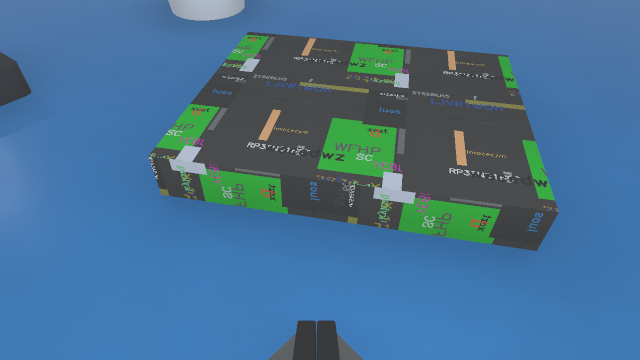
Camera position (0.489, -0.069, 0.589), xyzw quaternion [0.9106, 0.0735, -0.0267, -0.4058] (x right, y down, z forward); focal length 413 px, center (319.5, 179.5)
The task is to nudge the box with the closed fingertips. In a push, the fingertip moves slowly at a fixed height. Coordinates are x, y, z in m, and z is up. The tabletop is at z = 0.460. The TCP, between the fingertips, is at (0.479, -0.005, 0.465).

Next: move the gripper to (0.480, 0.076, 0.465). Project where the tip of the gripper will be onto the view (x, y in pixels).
(346, 170)

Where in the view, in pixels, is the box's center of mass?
(358, 115)

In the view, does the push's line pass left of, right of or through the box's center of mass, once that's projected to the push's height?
Through it

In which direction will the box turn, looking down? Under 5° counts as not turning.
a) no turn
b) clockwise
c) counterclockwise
a
